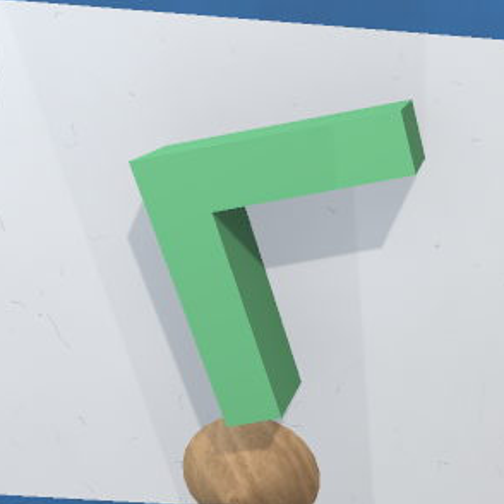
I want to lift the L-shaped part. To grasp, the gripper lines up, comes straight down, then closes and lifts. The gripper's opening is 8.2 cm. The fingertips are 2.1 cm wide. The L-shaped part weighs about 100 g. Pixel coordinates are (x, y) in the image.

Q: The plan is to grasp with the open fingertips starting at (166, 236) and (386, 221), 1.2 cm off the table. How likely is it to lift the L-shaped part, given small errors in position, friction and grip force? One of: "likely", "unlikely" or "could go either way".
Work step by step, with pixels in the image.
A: Way in: clear.
The fingers overlap it by 1.8 cm from their tips.
Width at the pads: 2.1 cm
Once gripped, the pads press on it head-on.
Weight: about 100 g
Center of mass: (260, 232), 2.1 cm horizontally from the middle of where it's gripped
The pads can hold that.
Answer: likely
